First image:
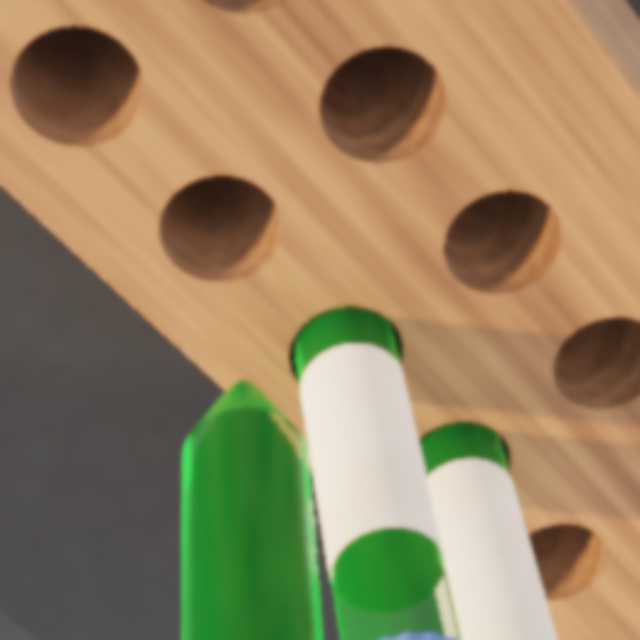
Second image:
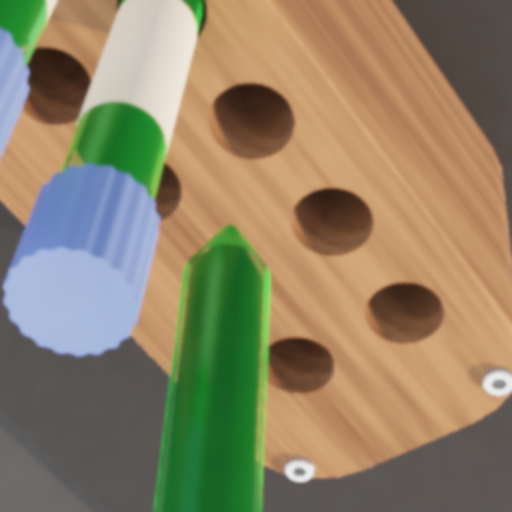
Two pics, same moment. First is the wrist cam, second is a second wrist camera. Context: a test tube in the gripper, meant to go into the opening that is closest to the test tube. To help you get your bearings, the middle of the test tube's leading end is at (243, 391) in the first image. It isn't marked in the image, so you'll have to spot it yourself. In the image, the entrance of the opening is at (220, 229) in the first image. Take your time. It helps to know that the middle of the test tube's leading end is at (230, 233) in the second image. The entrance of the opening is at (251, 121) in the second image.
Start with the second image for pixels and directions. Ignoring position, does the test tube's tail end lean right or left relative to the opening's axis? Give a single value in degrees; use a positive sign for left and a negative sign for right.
-3
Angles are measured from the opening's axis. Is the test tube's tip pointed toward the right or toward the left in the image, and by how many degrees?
Toward the left, 3°
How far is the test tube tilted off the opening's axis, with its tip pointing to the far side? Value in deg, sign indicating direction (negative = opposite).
0
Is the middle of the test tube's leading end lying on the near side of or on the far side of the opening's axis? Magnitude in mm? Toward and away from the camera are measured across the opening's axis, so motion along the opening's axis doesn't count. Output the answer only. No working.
0 mm
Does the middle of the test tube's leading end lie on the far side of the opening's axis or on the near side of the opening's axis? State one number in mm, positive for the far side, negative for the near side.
0
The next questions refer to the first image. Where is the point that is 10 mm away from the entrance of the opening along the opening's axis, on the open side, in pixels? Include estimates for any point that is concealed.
(229, 300)
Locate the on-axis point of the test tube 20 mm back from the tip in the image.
(250, 582)
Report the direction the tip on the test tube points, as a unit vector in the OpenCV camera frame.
[-0.07, -0.66, 0.75]
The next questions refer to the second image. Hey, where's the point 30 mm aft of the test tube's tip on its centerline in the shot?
(212, 448)
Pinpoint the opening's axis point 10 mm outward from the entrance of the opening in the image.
(243, 169)
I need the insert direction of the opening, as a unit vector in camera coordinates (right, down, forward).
[0.12, -0.66, 0.74]
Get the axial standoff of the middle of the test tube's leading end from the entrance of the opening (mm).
22 mm
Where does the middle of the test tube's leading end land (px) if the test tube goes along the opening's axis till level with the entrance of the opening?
(249, 122)
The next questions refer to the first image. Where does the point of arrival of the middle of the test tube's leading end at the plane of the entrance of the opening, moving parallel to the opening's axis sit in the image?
(223, 228)
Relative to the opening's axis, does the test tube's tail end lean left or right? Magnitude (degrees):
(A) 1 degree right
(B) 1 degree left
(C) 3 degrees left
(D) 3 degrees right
C
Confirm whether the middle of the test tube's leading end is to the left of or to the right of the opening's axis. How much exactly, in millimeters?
0 mm
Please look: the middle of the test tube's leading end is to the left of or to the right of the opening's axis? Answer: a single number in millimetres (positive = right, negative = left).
0
